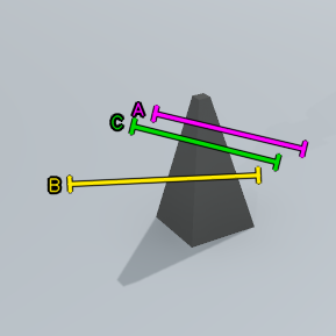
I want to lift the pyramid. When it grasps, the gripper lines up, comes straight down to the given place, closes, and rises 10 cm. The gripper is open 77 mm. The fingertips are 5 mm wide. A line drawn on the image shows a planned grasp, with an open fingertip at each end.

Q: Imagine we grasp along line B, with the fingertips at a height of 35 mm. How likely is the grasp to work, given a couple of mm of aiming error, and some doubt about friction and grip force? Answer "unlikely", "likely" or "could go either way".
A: unlikely
